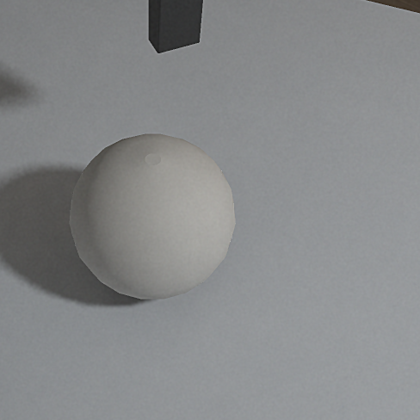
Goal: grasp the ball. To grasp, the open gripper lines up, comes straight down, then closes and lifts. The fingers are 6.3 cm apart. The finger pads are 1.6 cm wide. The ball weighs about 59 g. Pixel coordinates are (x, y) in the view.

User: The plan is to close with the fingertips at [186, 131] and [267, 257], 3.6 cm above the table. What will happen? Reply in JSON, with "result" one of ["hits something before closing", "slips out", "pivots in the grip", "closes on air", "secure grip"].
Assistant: {"result": "slips out"}
